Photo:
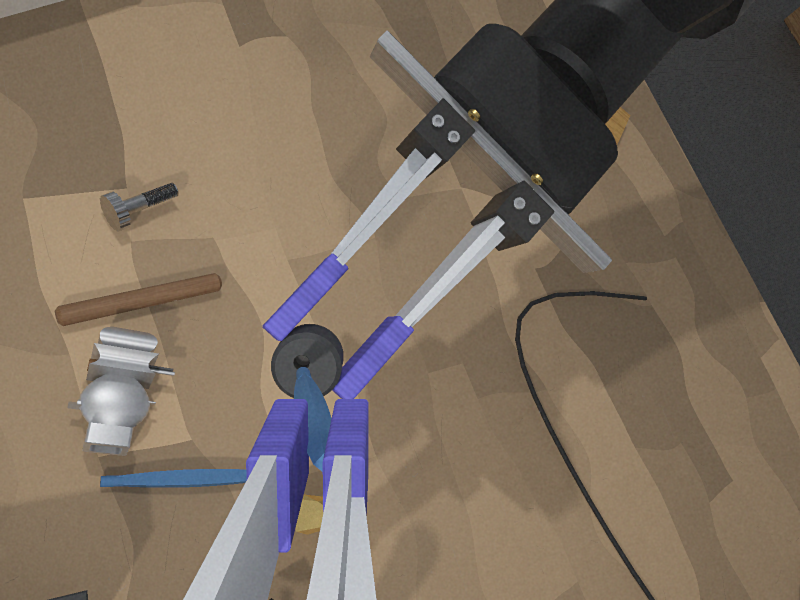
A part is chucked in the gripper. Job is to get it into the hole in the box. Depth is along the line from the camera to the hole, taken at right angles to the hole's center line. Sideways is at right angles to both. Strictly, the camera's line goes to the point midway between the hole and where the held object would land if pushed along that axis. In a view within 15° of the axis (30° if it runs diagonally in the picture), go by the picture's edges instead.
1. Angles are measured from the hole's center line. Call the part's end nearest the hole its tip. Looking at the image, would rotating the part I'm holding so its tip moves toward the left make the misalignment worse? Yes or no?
Yes

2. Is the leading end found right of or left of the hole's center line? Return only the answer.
Right

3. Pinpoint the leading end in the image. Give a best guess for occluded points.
(302, 373)

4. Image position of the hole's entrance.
(301, 362)

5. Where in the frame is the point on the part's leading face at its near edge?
(305, 367)

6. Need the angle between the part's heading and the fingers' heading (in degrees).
10.2 degrees

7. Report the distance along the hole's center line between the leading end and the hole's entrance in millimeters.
10.5 mm

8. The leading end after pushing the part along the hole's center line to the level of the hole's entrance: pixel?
(306, 365)
